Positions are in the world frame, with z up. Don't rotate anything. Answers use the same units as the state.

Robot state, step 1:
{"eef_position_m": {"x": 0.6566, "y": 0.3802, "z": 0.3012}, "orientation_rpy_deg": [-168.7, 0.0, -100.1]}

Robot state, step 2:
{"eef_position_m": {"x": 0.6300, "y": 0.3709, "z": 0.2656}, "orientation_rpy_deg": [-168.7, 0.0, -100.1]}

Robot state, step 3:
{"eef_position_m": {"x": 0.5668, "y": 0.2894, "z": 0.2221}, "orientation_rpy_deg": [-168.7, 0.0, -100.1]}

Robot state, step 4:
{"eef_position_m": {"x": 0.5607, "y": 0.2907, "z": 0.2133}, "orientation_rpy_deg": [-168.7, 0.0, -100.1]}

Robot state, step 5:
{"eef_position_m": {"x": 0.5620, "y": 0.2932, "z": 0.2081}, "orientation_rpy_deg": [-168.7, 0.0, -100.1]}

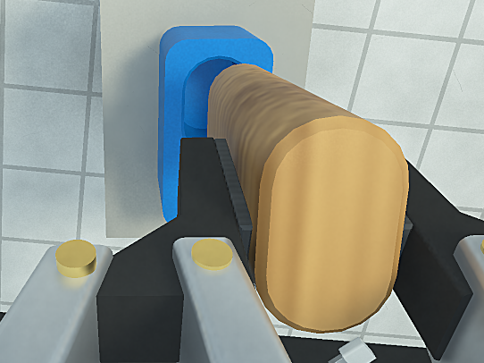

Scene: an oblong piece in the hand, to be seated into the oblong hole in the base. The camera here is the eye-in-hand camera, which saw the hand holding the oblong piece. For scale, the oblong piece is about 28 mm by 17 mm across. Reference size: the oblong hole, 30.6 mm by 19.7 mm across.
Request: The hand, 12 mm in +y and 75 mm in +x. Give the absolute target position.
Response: {"x": 0.6370, "y": 0.3052, "z": 0.2081}
